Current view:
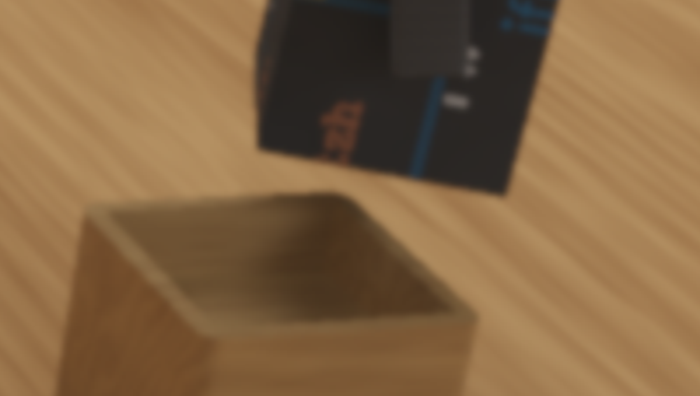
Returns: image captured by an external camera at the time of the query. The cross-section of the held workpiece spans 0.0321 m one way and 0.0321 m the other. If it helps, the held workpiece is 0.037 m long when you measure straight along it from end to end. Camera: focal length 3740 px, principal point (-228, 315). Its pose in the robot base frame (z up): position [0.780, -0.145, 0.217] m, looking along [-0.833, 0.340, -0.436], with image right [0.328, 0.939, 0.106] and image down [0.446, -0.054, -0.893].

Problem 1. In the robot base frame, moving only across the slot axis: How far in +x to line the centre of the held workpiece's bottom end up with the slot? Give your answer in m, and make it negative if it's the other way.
0.0208
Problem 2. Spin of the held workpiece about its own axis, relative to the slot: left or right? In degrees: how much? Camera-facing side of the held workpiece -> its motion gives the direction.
Left, 25 degrees
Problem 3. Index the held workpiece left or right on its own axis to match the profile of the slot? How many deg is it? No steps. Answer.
Right, 25 degrees
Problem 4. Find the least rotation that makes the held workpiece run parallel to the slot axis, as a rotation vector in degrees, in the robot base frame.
[3, -1, 0]
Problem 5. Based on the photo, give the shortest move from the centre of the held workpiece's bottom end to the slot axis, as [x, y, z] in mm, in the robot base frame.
[20.8, -23.0, 0.0]
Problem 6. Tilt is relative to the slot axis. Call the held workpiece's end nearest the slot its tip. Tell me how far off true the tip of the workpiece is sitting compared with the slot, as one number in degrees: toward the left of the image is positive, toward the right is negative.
3°
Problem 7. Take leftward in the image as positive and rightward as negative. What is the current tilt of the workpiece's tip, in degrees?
3°
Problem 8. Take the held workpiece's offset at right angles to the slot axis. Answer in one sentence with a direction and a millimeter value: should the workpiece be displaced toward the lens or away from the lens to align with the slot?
It should be displaced 29.6 mm toward the lens.
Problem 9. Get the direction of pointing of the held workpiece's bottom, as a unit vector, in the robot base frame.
[-0.02, -0.05, -1.00]
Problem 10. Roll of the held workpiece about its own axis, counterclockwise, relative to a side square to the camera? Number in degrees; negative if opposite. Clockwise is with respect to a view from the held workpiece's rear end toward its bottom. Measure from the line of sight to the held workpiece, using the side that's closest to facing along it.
7
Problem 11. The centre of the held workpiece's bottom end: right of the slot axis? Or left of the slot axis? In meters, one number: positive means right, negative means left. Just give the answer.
0.0089
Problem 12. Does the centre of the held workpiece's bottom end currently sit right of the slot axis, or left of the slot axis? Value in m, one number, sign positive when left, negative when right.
-0.0089
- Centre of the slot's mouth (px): (278, 261)
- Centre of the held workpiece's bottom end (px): (375, 128)
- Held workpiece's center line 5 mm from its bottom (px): (384, 93)
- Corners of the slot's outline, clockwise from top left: (104, 211), (335, 199), (457, 313), (215, 328)
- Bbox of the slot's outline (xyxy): [104, 199, 457, 328]
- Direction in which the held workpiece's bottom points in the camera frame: [-0.16, 0.89, 0.44]
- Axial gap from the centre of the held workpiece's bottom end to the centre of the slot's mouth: 0.0079 m
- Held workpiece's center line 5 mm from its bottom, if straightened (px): (382, 92)
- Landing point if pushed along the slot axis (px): (364, 183)
